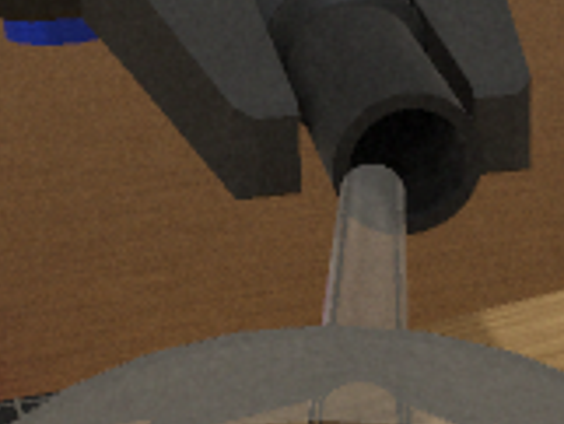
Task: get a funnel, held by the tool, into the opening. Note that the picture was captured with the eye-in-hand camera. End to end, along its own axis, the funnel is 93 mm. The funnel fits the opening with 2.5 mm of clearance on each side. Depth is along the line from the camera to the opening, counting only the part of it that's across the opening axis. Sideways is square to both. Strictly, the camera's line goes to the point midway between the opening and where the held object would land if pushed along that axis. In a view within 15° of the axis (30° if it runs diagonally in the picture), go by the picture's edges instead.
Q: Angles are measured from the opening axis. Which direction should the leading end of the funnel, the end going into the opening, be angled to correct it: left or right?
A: left
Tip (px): [372, 193]
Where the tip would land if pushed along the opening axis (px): [363, 175]
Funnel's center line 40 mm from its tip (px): [361, 391]
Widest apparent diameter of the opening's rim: 121 px
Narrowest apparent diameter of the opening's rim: 107 px
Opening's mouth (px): [408, 164]
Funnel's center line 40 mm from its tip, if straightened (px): [464, 376]
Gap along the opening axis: 5.0 mm
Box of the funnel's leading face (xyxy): [340, 164, 404, 221]
